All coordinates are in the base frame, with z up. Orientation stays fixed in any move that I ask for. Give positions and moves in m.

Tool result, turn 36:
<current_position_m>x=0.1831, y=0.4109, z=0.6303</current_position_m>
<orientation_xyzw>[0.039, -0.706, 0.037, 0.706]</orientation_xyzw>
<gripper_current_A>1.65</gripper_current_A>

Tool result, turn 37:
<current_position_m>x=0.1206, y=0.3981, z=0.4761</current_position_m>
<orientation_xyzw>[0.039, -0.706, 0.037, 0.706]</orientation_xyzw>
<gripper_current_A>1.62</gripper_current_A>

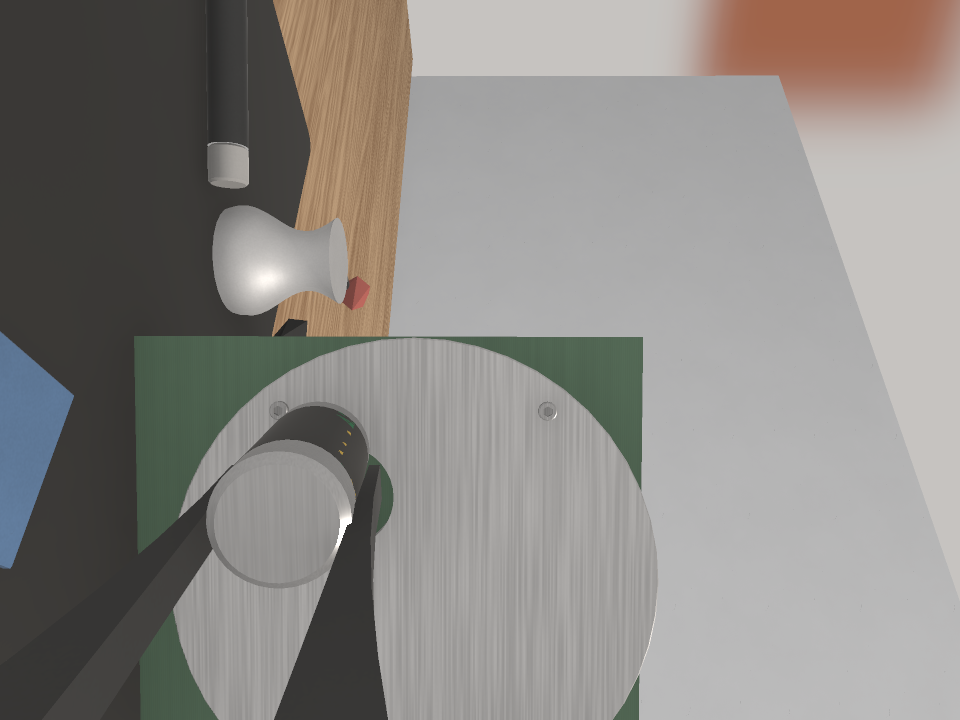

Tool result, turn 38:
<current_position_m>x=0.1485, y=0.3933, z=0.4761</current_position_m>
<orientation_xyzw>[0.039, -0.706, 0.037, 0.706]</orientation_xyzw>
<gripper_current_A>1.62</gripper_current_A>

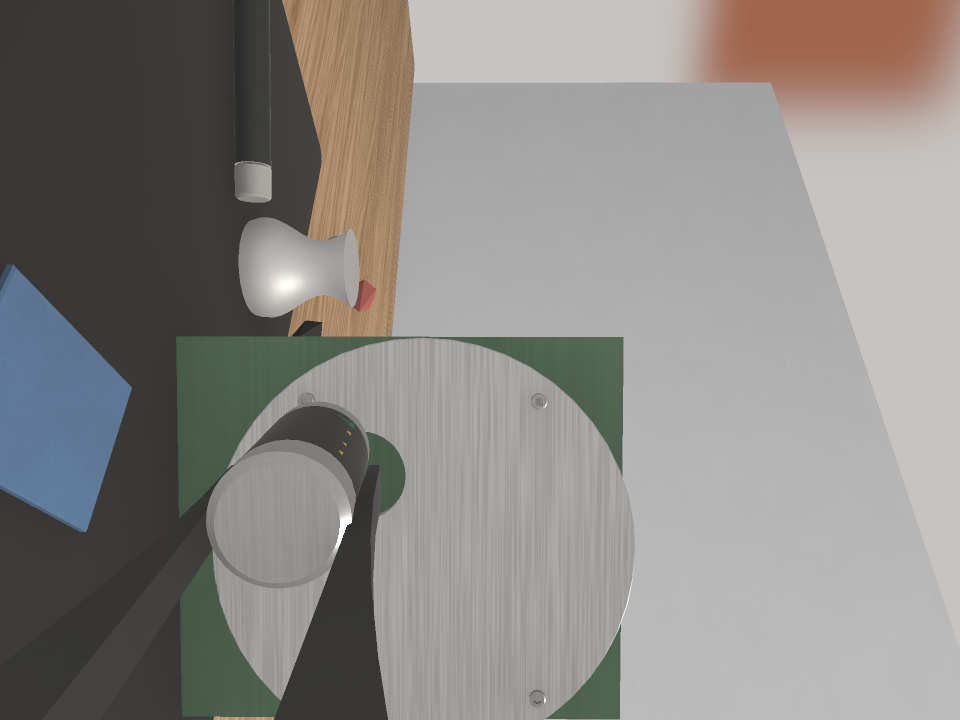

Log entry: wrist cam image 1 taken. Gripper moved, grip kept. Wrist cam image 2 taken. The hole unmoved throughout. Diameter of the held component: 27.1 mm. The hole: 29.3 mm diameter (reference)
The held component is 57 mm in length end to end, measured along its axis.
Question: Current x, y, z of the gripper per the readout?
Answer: x=0.1485, y=0.3933, z=0.4761
